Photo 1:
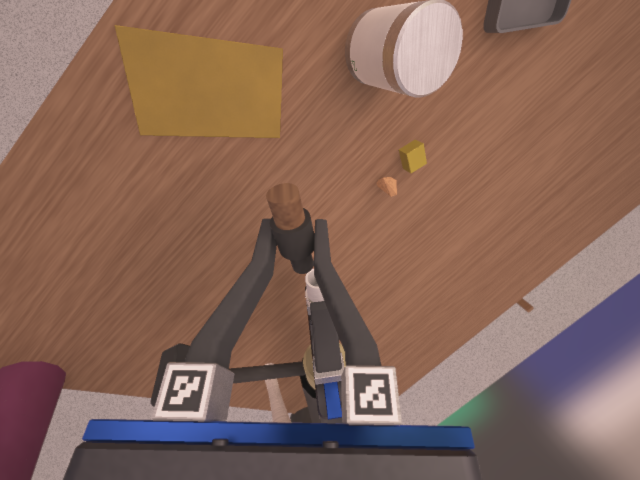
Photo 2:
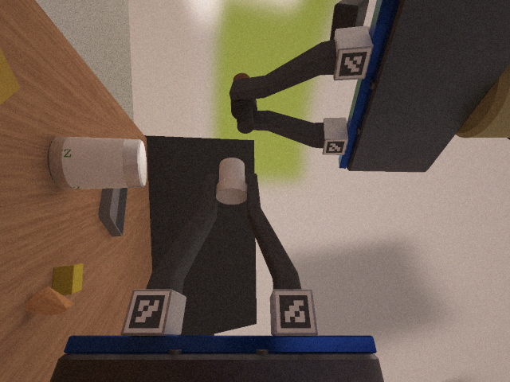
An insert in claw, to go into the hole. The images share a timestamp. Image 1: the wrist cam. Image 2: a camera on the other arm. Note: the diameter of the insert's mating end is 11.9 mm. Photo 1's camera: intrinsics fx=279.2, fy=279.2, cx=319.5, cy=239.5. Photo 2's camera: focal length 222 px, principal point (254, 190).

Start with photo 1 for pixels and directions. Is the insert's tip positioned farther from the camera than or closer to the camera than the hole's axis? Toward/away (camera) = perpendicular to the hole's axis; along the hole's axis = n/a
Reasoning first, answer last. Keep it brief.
Photo 1: tip at (303, 265), hole at (317, 277)
Photo 2: tip at (245, 128), hole at (232, 165)
Let g be the gap along the axis, d the offset away from photo 1's camera, and s the offset to the right in photo 1
s ≈ -7.7 mm
In photo 1 it looks 7.2 mm out along the axis: 0.59 g + 0.81 d + 0.03 s = 7.2
In photo 2 it looks 26.2 mm out along the axis: 0.78 g - 0.06 d - 0.63 s = 26.2
Solving: g = 26.6 mm, d = -10.2 mm
=> closer
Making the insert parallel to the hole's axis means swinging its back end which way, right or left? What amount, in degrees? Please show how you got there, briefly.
Tip at (303, 265)
30 mm back along its center line: (291, 226)
If it were straight, that would be at (297, 226)
The difference has a component of 5.9 px left
At about 2.12 px/mm, that's 5.9 / 2.12 = 2.8 mm
Its back end leans asin(2.8 / 30) = 5° that way, so its tip points right
=> right, 5°
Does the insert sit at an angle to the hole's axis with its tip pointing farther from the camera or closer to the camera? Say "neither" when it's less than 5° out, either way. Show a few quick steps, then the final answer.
If it were straight, the insert would be seen about 39° from end-on
It's seen about 41° from end-on
Its back end leans 41 - 39 = 2° farther from the camera, so its tip points closer to the camera
=> neither
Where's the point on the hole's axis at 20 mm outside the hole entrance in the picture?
(316, 257)
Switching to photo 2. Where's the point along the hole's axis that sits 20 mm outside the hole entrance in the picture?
(232, 143)
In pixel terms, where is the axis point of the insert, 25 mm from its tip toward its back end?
(243, 102)
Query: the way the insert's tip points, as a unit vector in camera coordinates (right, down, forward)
[0.08, 0.89, -0.45]
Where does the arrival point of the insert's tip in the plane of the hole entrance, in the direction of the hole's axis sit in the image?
(247, 157)
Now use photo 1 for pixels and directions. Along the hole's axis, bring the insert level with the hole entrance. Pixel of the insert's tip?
(307, 292)
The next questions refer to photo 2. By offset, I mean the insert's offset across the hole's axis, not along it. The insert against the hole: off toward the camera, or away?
toward the camera
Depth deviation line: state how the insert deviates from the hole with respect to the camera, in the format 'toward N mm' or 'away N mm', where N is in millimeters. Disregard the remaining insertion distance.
toward 8.3 mm
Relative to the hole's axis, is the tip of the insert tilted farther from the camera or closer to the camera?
farther
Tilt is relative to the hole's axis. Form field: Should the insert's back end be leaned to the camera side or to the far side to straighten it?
The back end should be leaned 5° to the far side.
